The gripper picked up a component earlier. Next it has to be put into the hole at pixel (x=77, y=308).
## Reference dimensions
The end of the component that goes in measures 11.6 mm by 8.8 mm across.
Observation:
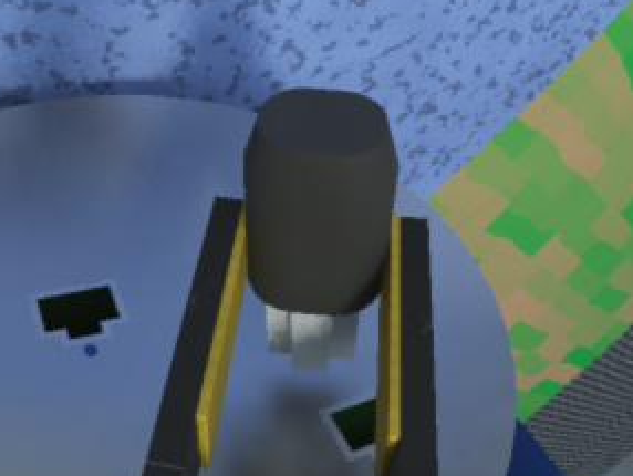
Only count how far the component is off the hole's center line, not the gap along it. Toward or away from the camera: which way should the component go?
Away from the camera
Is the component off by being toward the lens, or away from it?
Toward the lens, 13.8 mm.
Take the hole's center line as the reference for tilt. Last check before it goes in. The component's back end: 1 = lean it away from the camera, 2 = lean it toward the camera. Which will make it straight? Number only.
1
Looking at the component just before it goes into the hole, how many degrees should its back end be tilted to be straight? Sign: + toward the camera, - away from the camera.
-2.6°
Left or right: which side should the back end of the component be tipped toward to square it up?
Right
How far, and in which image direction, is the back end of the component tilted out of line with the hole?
2.3° to the left
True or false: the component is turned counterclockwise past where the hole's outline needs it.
False
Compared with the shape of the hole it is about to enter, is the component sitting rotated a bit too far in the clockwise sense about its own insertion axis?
Yes
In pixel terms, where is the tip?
[312, 337]
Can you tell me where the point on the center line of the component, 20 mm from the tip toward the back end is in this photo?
[316, 253]
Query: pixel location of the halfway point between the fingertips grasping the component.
[318, 236]
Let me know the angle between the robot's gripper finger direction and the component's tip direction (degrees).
85.9
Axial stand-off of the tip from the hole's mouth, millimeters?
8.8 mm
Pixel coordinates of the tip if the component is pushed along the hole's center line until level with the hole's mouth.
[309, 370]
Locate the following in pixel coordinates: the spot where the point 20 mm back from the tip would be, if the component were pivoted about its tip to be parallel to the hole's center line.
[321, 247]
